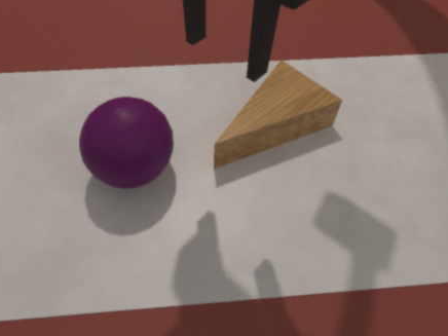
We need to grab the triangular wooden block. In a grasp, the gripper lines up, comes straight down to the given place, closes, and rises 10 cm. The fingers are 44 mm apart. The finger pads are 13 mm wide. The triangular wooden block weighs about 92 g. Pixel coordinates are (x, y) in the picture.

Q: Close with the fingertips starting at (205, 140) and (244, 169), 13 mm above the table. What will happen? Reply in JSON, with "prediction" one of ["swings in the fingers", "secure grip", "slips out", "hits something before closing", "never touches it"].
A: {"prediction": "secure grip"}
